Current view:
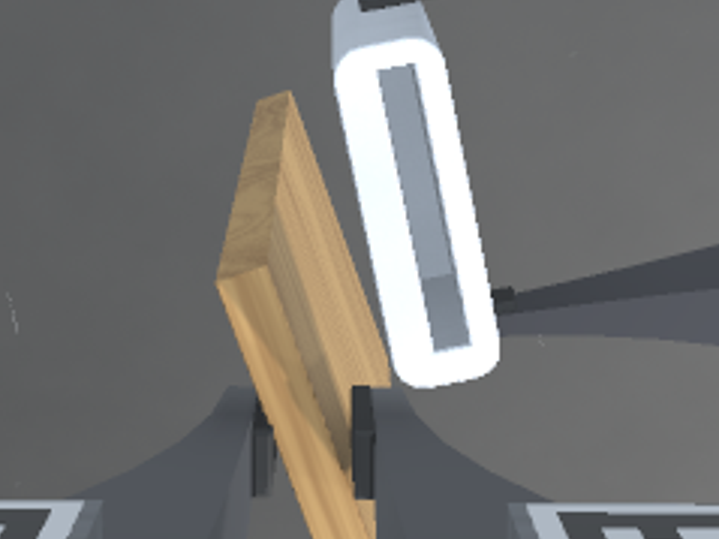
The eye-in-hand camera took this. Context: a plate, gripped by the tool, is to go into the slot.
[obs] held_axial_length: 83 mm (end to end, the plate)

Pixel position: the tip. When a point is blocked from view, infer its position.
(323, 231)
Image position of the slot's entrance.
(423, 210)
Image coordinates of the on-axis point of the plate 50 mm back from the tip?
(321, 355)
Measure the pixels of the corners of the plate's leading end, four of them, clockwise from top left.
(257, 100), (290, 89), (387, 358), (355, 369)
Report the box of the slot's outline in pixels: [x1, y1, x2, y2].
[376, 63, 469, 352]
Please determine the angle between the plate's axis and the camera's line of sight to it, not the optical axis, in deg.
18.4°
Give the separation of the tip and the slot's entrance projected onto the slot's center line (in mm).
0.4 mm
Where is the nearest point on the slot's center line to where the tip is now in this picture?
(424, 211)
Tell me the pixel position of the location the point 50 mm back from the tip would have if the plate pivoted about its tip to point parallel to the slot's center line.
(322, 360)
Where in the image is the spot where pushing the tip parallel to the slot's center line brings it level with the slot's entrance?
(323, 230)
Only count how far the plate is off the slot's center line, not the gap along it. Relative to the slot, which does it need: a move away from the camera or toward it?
toward
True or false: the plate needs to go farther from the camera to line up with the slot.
False
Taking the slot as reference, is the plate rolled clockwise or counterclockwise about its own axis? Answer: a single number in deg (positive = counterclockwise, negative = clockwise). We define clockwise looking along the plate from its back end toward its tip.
7.7
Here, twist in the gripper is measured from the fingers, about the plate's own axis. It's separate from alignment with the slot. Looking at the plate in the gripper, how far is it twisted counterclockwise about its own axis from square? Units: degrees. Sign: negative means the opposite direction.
20.0
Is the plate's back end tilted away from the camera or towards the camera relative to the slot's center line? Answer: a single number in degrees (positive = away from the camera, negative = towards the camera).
-0.7
